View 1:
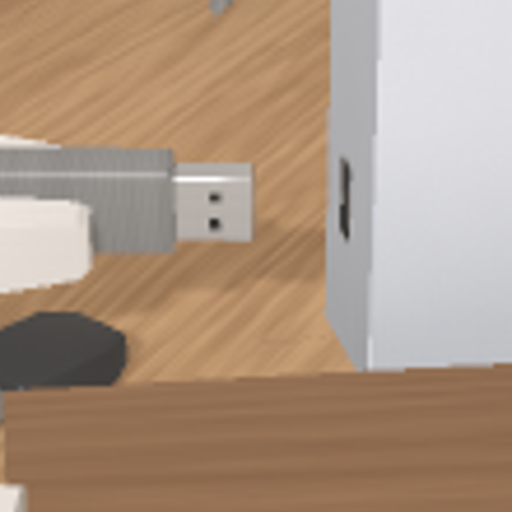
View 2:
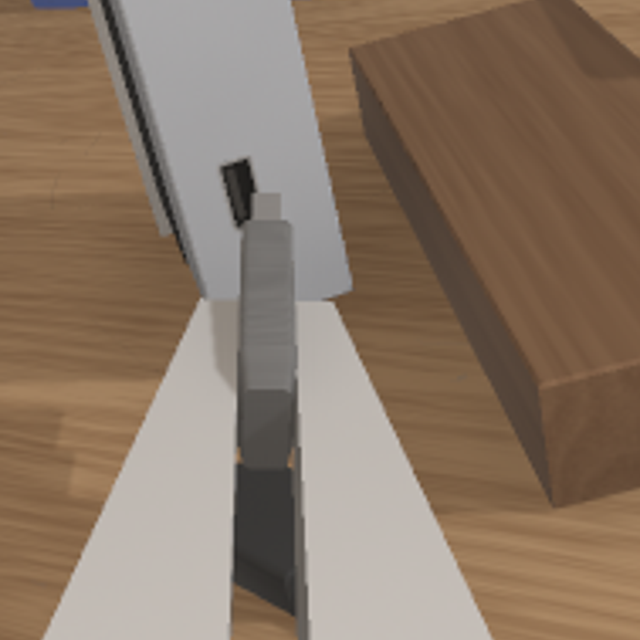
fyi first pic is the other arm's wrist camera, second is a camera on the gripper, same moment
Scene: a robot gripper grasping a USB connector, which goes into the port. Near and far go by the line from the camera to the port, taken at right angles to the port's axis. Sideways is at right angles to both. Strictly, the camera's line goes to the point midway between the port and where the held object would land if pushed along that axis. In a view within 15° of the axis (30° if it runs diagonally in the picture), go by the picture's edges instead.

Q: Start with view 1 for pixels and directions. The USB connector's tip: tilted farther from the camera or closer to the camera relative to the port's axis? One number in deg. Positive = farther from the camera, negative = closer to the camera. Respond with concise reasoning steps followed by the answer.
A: If it were straight, the USB connector would be seen about 78° from end-on
It's seen about 91° from end-on
Its back end leans 91 - 78 = 13° farther from the camera, so its tip points closer to the camera
So: -13
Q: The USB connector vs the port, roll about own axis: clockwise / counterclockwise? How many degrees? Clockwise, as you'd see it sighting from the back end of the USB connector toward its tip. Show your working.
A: Across its tip, its midline runs from [253, 232] to [253, 171]
Matched to the port, that would run from [252, 237] to [253, 166]
So it's rolled about 14° clockwise
So: Clockwise, 14°
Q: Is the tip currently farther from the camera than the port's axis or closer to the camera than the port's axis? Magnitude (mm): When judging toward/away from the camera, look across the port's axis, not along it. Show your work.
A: View 1: tip at [253, 202], port at [345, 198]
View 2: tip at [265, 225], port at [242, 194]
Let g be the gap along the axis, d the offset away from view 1's camera, and s the offset downward in view 1
s ≈ -0.8 mm
In view 1 it looks 14.1 mm out along the axis: 0.97 g + 0.25 d = 14.1
In view 2 it looks 0.9 mm across the axis (right is positive): -0.97 d + 0.23 s = 0.9
Solving: g = 14.8 mm, d = -1.1 mm
So: Closer, 1.1 mm
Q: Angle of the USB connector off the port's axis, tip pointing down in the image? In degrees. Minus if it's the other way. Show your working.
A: Tip at [253, 202]
20 mm back along its center line: [122, 201]
If it were straight, that would be at [124, 214]
The difference has a component of 13.6 px up in the image
At about 6.56 px/mm, that's 13.6 / 6.56 = 2.1 mm
Its back end leans asin(2.1 / 20) = 6° that way, so its tip points down in the image
So: 6
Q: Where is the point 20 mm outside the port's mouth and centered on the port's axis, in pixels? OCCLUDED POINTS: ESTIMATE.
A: [219, 210]
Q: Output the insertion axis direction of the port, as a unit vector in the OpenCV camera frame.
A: [0.97, -0.12, 0.19]
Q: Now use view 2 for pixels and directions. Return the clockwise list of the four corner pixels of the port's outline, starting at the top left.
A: [219, 166], [248, 157], [264, 220], [236, 229]
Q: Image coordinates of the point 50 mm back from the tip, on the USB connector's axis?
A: [266, 423]
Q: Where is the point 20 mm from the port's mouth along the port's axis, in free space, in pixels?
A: [270, 247]
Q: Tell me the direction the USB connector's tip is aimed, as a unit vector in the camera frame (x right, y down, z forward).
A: [0.04, -0.54, 0.84]
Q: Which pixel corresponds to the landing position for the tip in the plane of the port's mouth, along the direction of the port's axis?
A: [244, 187]
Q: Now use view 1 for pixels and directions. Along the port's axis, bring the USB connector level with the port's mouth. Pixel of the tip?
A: [346, 193]
